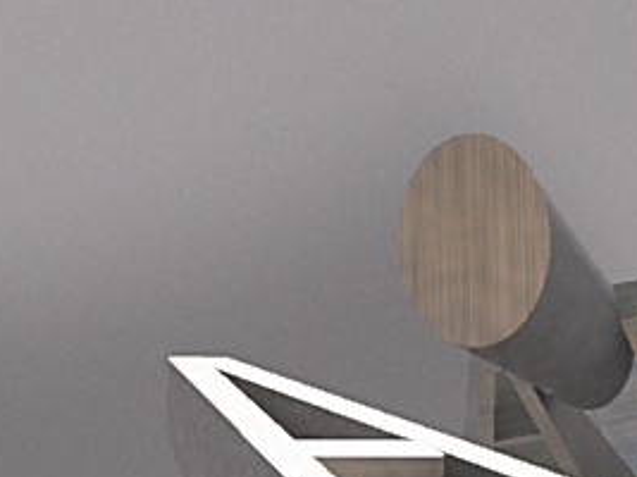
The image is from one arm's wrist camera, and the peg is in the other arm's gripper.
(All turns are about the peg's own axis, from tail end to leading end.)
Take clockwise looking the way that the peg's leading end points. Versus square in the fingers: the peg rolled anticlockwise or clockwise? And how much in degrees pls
11.4° anticlockwise
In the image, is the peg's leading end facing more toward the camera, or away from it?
Toward
